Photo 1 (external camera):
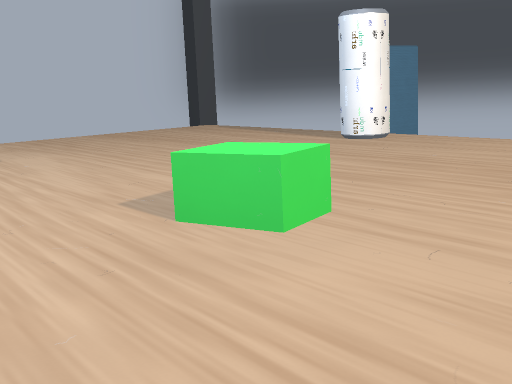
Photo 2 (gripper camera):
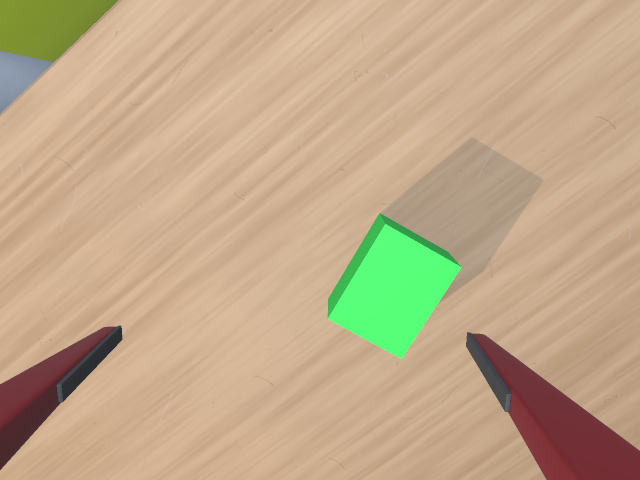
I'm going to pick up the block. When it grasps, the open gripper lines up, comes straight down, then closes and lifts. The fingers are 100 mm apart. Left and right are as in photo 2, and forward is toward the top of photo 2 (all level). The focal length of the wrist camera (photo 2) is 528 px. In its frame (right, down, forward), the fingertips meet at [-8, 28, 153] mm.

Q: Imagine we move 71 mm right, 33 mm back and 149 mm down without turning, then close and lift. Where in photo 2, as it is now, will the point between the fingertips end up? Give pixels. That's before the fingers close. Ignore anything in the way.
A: [435, 286]

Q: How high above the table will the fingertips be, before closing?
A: 10 mm

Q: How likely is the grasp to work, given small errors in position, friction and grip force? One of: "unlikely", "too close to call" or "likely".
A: unlikely
